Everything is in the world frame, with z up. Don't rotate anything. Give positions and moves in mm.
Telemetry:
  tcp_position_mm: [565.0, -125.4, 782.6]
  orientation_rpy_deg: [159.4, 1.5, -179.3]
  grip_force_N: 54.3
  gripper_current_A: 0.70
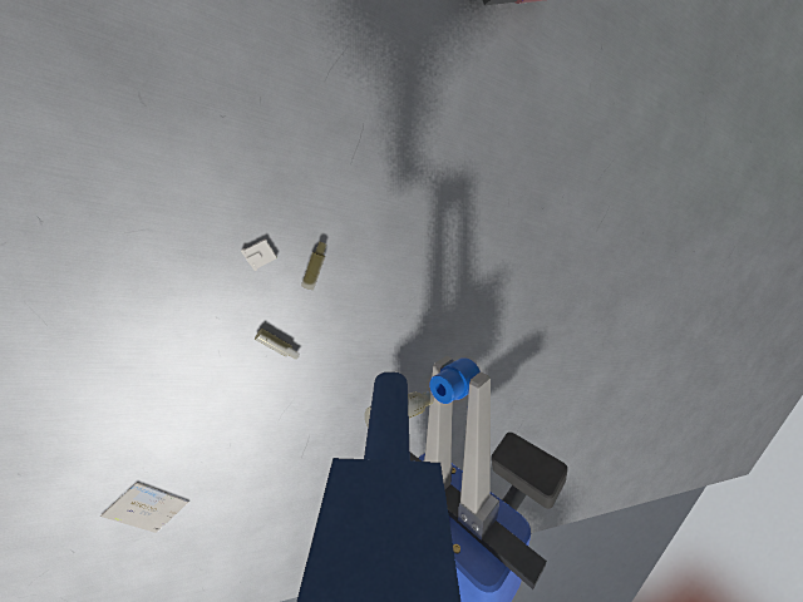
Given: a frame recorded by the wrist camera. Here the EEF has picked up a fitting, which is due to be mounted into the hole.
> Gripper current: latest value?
0.70 A
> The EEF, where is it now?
[565.0, -125.4, 782.6]
